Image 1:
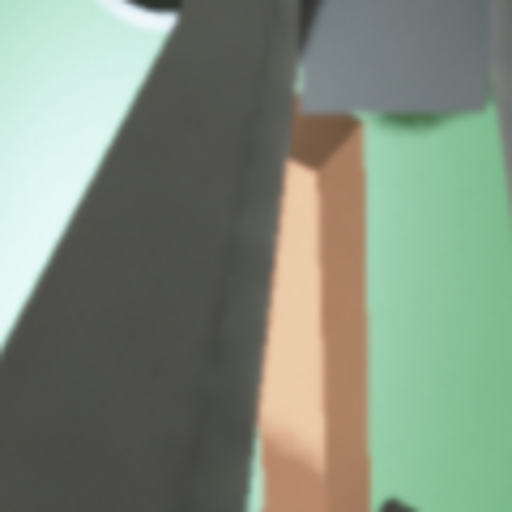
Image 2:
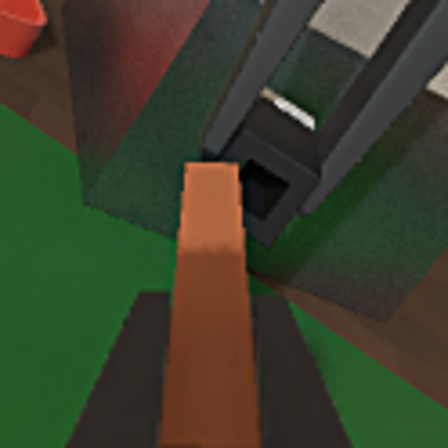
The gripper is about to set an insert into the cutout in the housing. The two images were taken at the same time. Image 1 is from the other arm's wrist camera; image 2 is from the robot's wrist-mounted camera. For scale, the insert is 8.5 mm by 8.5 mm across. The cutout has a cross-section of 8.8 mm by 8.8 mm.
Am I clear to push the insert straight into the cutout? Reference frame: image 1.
No. Swing the insert's tail end 5 degrees away from the camera, pivoting on its tip. Twist it 32 degrees clockwise, as seen from its tail end. Shift the insert 8.6 mm right and 0.6 mm toward the camera. Then guide it straight in.
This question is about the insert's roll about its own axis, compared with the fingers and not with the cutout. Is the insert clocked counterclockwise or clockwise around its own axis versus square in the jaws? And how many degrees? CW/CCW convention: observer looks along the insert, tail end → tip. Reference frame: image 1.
0 degrees
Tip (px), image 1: (306, 129)
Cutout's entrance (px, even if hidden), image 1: (393, 51)
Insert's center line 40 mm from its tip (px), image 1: (315, 441)
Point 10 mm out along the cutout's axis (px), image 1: (393, 132)
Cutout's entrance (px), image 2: (256, 190)
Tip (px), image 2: (211, 187)
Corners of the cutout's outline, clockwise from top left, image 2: (249, 157), (291, 184), (263, 222), (222, 196)
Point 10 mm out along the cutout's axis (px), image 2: (255, 214)
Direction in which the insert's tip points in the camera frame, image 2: [0.00, -0.20, 0.98]
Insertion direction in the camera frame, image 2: [0.05, -0.27, 0.96]
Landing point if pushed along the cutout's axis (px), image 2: (214, 165)
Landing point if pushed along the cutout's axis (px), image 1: (303, 49)
